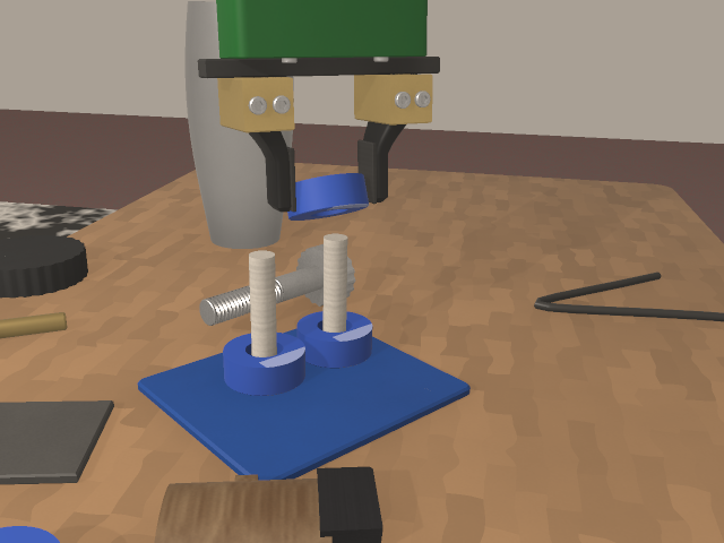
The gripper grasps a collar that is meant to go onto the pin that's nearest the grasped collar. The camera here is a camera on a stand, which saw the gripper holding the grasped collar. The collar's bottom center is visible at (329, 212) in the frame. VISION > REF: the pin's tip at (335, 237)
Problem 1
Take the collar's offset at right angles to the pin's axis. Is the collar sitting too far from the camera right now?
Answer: No

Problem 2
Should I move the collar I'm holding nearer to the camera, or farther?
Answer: I should move it farther.

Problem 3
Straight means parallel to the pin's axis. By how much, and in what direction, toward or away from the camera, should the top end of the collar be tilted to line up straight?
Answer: 22° toward the camera

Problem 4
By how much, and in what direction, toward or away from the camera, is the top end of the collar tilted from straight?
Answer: 22° away from the camera

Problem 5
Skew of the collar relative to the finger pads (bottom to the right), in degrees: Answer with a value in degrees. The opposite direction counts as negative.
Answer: +1

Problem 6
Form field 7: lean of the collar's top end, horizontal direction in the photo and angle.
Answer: Left, 10°

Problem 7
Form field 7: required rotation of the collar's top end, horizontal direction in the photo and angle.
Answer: Right, 10°

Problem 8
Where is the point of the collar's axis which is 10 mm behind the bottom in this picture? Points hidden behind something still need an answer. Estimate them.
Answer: (324, 186)

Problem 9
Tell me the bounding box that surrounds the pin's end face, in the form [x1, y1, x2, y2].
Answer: [323, 233, 347, 240]

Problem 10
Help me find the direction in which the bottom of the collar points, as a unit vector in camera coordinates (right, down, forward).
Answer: [0.17, 0.98, -0.02]

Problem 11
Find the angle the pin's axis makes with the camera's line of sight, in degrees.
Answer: 73

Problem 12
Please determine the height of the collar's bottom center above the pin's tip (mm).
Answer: 11

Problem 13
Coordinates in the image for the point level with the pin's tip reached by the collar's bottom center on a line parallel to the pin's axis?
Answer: (328, 241)

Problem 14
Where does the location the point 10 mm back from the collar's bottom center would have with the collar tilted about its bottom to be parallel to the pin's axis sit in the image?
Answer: (329, 186)
